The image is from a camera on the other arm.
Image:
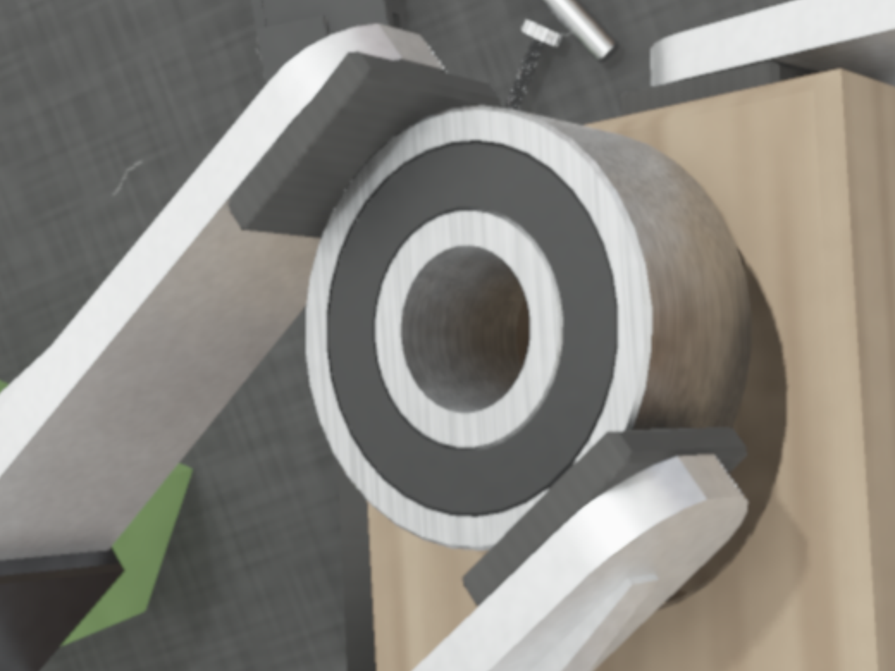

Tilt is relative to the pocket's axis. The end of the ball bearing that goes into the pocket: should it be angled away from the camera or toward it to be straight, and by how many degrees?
Toward the camera, 4°
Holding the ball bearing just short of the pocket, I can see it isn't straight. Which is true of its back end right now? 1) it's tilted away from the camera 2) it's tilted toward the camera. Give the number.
2
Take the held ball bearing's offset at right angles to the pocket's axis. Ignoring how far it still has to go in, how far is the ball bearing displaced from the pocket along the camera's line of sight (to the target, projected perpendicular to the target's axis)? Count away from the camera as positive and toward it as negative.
+2 mm
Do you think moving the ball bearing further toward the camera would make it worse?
No
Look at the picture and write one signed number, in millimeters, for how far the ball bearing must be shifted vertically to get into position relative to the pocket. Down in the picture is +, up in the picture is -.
+5 mm
